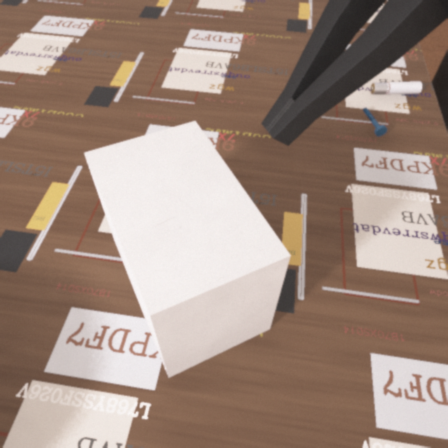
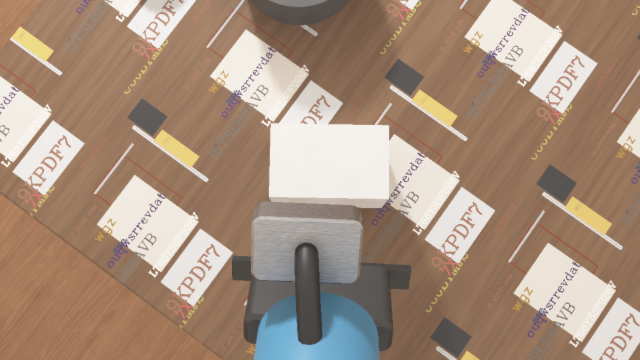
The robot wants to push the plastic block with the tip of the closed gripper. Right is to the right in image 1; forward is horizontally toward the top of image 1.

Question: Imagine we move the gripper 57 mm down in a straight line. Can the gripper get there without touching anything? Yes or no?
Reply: Yes
